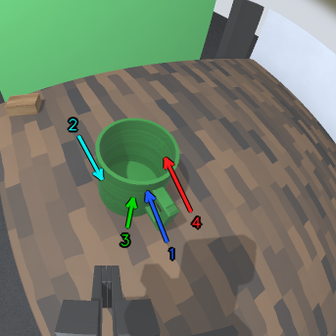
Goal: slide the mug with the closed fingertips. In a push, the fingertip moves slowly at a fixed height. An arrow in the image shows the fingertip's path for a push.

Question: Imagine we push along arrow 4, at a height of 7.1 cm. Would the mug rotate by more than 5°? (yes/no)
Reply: yes
